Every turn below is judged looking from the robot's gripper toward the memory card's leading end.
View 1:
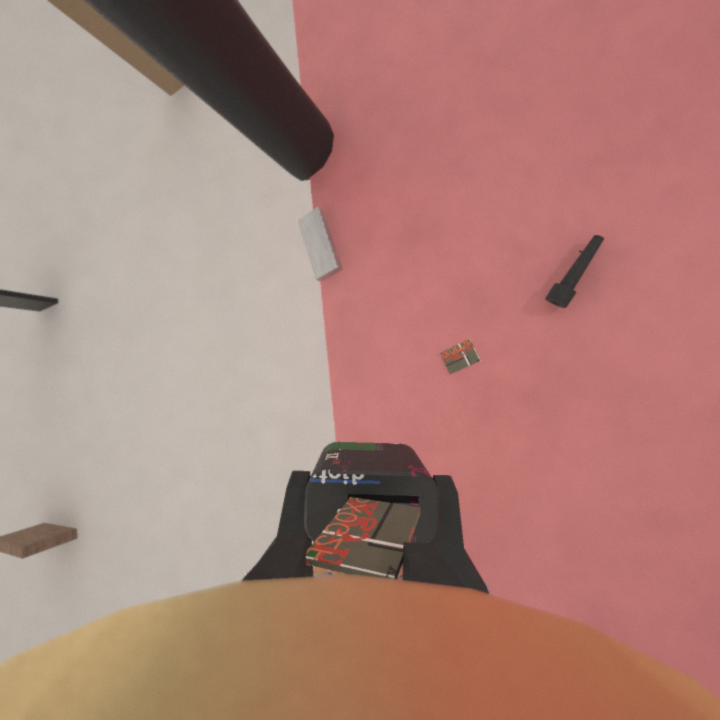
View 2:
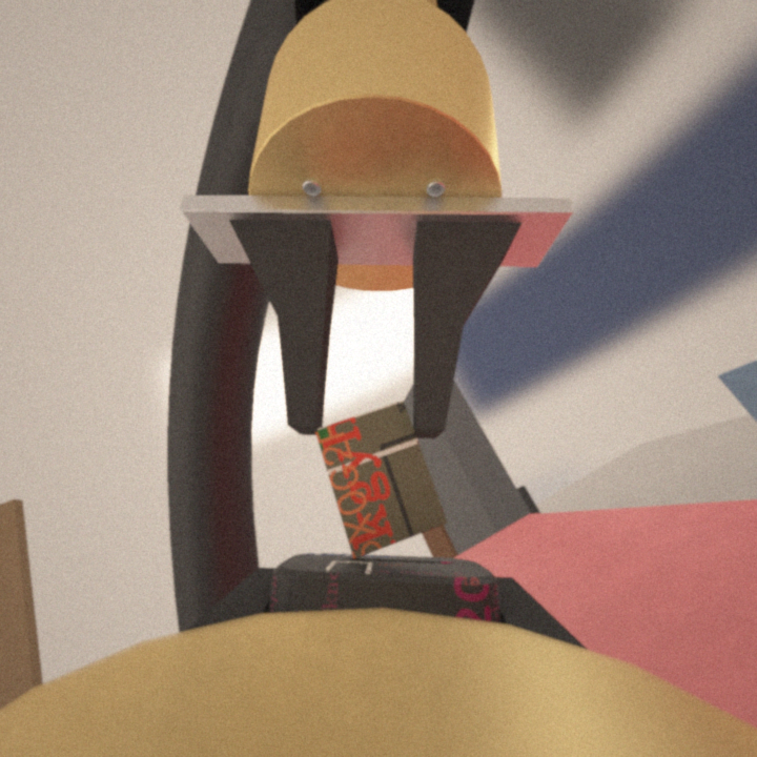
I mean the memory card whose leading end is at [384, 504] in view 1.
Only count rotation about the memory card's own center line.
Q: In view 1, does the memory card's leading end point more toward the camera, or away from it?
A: away

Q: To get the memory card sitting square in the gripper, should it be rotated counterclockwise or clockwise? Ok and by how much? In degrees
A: clockwise, 5°
